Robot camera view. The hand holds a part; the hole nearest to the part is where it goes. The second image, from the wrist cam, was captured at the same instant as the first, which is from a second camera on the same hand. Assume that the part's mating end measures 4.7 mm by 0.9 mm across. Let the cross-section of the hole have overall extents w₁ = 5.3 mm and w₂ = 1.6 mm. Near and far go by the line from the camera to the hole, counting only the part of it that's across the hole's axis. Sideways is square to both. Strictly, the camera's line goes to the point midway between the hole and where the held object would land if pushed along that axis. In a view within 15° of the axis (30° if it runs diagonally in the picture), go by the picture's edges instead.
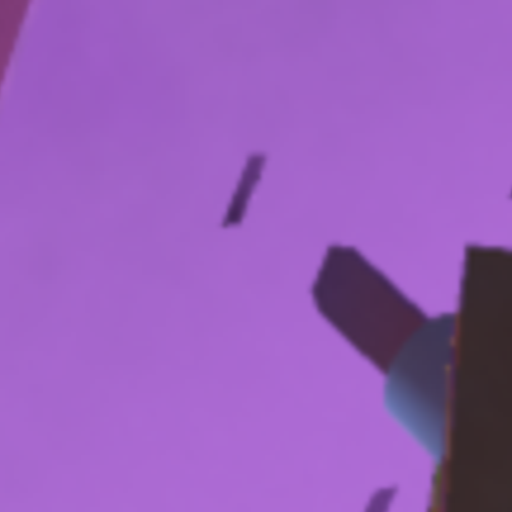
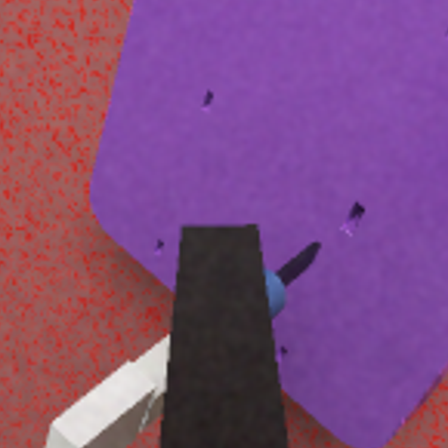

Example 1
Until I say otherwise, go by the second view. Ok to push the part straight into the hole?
Yes. It's lined up and straight, so push it straight in.
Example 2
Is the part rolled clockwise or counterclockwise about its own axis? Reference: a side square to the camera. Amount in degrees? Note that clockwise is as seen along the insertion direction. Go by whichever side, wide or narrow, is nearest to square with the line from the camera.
Can't tell exactly from this view: somewhere between 1 degree clockwise and 29 degrees counterclockwise. I'd look again from closer, or from another side.
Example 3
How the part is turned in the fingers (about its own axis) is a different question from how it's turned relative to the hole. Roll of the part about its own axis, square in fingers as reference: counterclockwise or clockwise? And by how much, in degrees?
21 degrees clockwise
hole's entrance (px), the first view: (245, 190)
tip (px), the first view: (323, 267)
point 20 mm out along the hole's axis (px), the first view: (434, 370)
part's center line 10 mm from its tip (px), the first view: (420, 360)
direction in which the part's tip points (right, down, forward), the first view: [-0.64, -0.49, 0.60]
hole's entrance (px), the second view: (353, 218)
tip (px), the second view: (315, 251)
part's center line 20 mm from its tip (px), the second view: (215, 333)
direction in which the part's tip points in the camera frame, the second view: [0.62, -0.45, 0.64]
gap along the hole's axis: 9.0 mm
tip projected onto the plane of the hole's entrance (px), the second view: (354, 219)
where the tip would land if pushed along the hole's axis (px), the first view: (242, 190)
